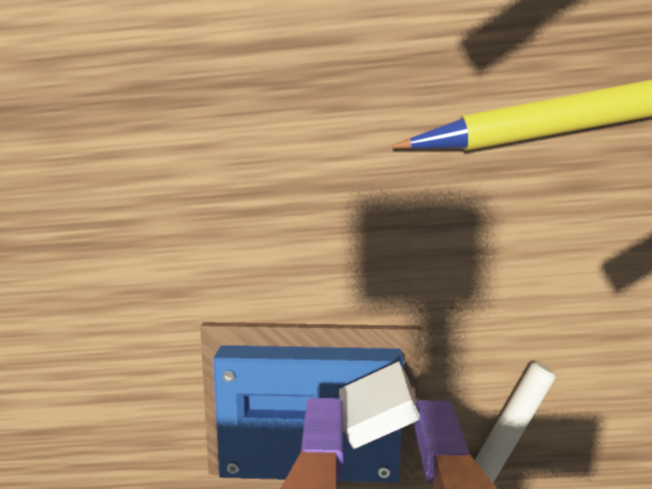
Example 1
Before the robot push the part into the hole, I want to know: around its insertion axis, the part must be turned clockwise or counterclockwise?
Clockwise

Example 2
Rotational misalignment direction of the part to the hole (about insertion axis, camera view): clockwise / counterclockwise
counterclockwise

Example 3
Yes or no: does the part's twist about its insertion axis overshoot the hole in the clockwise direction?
No

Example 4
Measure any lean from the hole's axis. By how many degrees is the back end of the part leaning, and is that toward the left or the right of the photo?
4°, toward the right.

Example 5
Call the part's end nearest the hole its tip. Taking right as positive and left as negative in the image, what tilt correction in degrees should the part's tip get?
4°

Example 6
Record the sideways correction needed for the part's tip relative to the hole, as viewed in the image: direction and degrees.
Right, 4°

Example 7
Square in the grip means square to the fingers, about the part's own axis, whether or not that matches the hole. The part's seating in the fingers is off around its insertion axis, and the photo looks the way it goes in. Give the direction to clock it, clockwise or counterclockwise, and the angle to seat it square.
clockwise, 28°

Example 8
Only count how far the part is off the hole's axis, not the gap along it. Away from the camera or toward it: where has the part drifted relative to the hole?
Toward it

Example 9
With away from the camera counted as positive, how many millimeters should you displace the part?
15 mm

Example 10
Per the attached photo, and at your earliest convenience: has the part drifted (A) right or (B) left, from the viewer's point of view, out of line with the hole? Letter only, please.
A

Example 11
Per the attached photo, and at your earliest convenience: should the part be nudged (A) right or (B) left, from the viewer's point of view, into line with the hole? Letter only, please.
B

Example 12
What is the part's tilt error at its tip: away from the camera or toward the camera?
The tip is off by 5° toward the camera.

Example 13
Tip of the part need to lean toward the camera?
No
